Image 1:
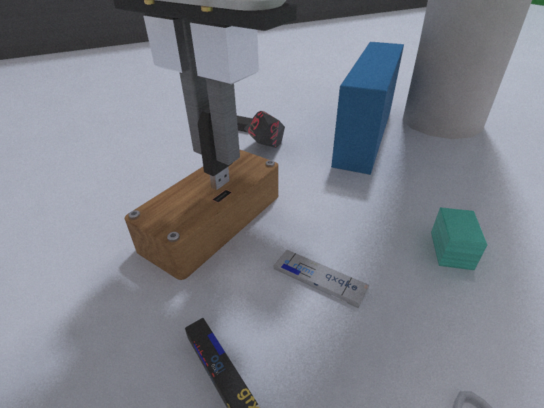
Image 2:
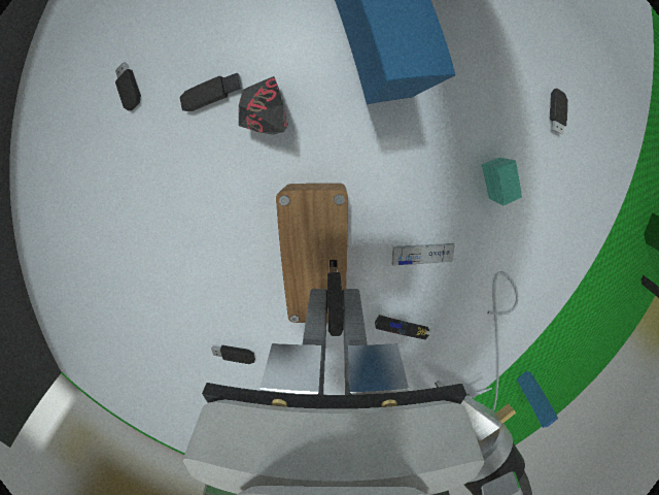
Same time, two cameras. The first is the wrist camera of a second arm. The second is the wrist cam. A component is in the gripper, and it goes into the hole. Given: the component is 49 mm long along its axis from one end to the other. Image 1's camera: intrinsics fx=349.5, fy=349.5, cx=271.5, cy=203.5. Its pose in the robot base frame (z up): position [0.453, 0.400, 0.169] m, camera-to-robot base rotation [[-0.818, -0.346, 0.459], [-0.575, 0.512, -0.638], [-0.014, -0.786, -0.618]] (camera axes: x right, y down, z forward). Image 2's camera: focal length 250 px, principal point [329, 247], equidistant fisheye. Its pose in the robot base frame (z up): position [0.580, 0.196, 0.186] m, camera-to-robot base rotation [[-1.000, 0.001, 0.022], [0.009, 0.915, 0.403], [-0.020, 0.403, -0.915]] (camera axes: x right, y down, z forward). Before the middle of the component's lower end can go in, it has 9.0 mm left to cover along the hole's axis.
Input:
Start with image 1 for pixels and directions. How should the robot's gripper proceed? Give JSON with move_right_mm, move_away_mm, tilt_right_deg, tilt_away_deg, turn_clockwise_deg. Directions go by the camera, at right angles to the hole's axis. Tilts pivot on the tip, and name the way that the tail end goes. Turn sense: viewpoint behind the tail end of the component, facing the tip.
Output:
{"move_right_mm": 0.1, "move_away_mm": 0.1, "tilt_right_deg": -1, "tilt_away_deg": 2, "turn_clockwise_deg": 0}
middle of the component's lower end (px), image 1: [220, 184]
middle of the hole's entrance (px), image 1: [222, 196]
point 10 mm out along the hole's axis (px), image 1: [220, 182]
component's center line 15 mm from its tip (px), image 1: [218, 163]
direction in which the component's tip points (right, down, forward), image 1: [-0.01, 0.77, 0.64]
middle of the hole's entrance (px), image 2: [333, 268]
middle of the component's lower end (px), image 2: [333, 275]
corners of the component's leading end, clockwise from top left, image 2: [329, 266], [336, 266], [336, 283], [329, 283]
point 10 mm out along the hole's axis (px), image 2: [333, 275]
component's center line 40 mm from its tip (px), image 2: [335, 315]
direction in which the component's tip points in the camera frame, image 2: [-0.01, -0.41, 0.91]
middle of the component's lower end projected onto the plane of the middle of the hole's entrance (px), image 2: [333, 268]
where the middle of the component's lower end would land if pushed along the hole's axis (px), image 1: [222, 196]
